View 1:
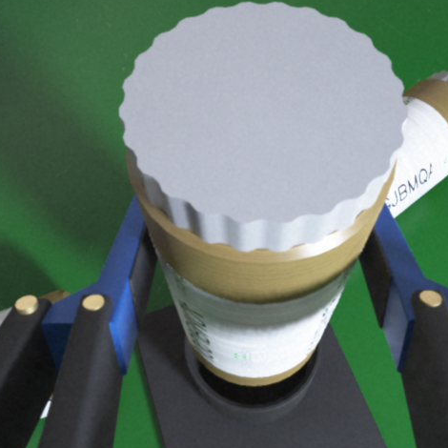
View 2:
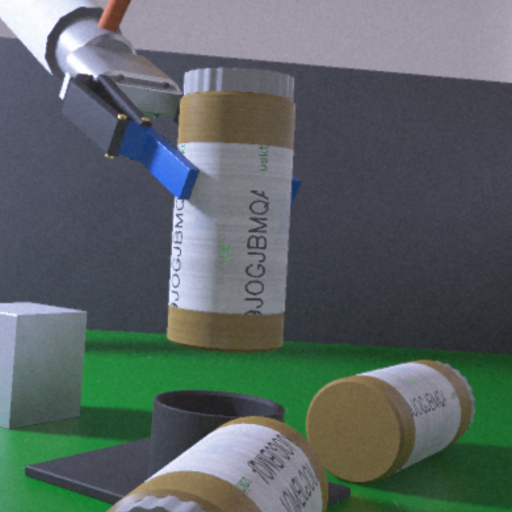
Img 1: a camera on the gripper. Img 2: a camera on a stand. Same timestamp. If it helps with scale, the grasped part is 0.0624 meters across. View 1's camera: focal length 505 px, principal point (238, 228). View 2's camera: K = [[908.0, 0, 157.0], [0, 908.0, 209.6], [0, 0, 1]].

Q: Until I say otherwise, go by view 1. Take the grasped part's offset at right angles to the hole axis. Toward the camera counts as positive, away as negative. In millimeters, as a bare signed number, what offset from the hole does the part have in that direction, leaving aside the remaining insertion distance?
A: -1.7
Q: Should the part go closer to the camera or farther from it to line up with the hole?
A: Closer
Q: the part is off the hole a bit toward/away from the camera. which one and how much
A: away, 1.7 mm
